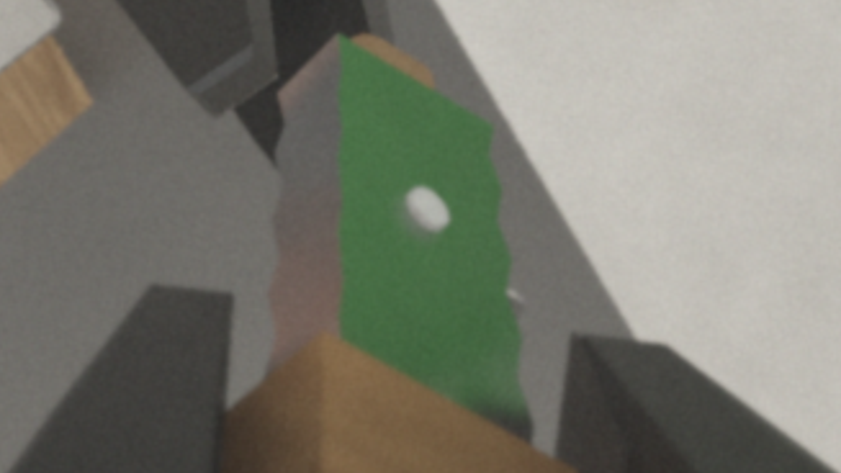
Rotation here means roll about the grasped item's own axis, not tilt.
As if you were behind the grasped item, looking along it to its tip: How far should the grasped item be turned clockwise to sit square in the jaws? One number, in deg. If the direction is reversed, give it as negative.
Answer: -32
